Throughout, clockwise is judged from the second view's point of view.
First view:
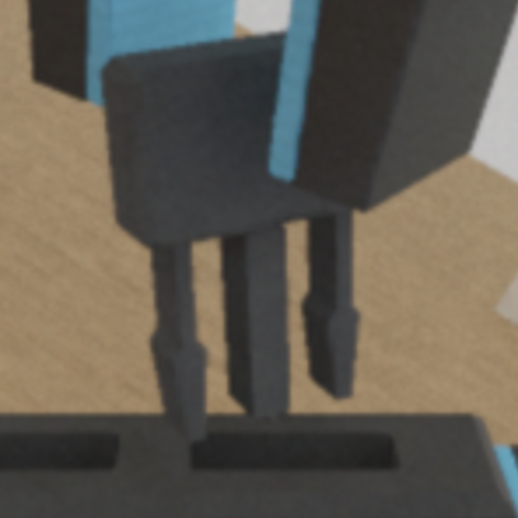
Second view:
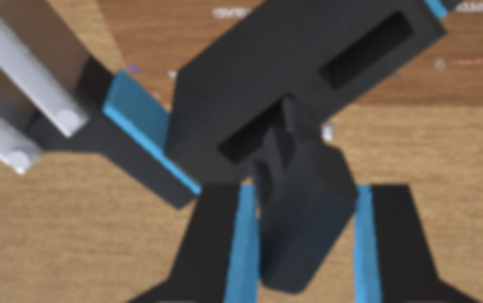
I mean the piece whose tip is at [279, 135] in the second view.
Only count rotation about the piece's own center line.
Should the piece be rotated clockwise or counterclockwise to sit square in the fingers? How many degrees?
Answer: counterclockwise, 28°
